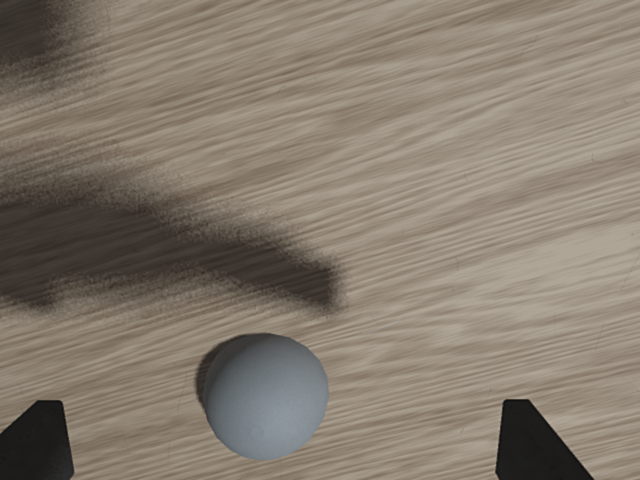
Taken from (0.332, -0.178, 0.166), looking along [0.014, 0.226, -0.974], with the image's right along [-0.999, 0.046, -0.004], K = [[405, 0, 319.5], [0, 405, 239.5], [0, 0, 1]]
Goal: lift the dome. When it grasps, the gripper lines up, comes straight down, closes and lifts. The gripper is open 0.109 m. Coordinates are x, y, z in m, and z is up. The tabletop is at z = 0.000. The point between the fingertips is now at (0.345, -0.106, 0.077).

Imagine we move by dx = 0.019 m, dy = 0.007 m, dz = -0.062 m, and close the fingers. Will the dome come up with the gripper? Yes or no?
No
